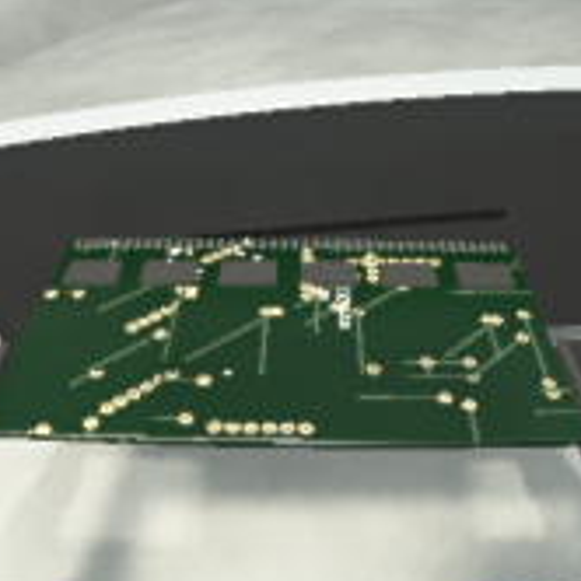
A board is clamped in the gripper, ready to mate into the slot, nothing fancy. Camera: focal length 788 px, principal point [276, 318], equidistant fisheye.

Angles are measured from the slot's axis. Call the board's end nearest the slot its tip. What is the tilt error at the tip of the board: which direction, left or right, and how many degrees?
Right, 1.5°
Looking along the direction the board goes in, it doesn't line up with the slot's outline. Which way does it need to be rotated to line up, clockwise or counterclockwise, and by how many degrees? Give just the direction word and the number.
counterclockwise 5.7
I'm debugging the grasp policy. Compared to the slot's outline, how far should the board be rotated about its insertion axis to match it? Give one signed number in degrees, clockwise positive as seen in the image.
-5.7°
